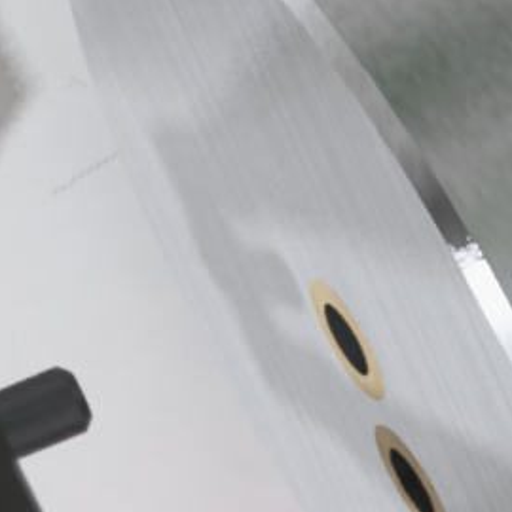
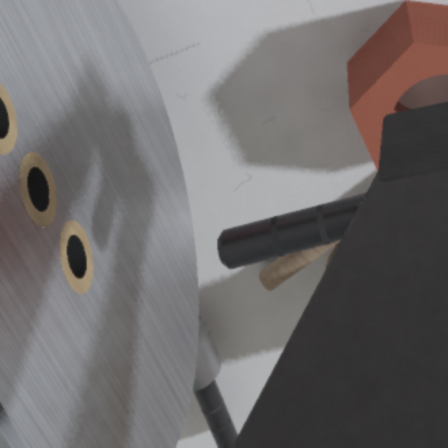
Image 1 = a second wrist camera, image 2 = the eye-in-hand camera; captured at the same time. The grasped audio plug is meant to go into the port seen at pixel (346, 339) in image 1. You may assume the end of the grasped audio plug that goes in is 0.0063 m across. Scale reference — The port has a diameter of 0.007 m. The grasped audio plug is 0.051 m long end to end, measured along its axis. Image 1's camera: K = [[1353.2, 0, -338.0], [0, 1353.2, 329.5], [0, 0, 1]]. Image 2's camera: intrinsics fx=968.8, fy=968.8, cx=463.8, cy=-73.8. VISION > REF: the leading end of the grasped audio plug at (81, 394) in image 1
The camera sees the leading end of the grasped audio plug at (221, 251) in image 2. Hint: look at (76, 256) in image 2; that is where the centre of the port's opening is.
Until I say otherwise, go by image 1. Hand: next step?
Move the grasped audio plug 4.9 mm toward the bottom of the picture and 3.3 mm to the far side. Then guide it straight in.
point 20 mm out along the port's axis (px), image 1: (126, 437)
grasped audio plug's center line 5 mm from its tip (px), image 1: (27, 416)
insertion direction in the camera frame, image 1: [0.88, -0.43, -0.18]
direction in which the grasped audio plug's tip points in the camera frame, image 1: [0.90, -0.40, -0.17]
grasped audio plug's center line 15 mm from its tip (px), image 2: (312, 227)
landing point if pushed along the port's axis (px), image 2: (89, 289)
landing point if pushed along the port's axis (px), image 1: (326, 283)
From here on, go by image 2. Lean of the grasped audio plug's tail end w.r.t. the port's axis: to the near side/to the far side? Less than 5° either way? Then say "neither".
neither
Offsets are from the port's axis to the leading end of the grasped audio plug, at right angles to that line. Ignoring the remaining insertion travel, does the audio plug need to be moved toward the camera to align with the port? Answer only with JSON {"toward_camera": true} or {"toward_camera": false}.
{"toward_camera": true}
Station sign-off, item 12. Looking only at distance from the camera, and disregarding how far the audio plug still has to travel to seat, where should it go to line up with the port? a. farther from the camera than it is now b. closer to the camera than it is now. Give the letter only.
b
